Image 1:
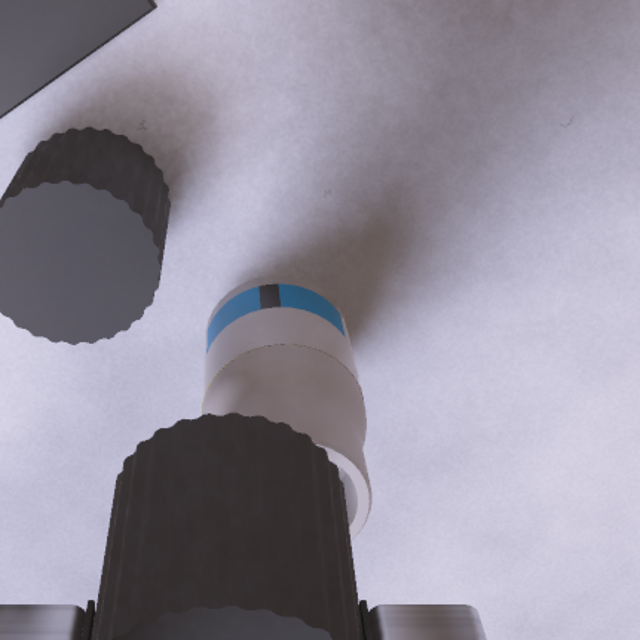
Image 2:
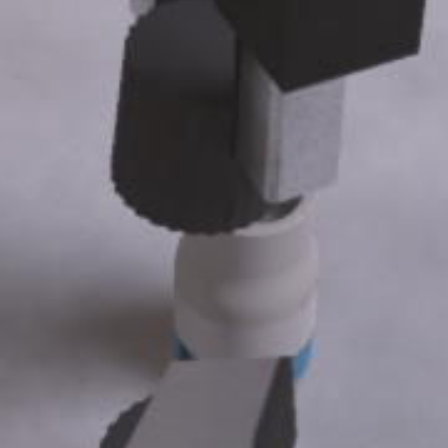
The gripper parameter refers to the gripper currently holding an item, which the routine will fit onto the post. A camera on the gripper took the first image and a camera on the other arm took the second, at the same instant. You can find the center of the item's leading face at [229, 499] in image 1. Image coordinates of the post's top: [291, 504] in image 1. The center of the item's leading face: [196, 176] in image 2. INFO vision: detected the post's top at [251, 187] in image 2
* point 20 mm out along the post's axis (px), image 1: [300, 595]
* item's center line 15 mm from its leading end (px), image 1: [228, 588]
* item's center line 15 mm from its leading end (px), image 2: [206, 115]
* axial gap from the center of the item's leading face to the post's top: 19 mm
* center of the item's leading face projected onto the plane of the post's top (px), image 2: [195, 246]
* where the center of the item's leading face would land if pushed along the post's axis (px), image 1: [229, 418]
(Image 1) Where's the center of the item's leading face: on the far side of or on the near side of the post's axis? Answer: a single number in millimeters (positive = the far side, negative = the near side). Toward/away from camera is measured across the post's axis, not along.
-18
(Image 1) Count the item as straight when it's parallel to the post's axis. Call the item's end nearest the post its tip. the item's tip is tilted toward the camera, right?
yes
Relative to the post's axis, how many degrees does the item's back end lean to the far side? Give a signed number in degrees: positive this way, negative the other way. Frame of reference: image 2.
2
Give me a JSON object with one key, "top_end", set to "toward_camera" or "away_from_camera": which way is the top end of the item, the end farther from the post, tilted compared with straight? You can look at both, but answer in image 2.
{"top_end": "away_from_camera"}
